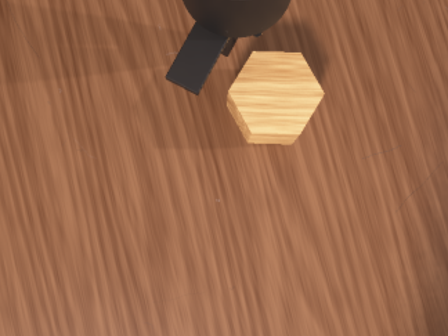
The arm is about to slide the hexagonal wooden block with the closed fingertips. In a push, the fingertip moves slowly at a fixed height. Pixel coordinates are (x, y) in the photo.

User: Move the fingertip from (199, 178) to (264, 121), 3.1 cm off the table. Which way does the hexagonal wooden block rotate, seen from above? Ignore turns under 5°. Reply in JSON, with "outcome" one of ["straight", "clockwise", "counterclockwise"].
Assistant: {"outcome": "counterclockwise"}
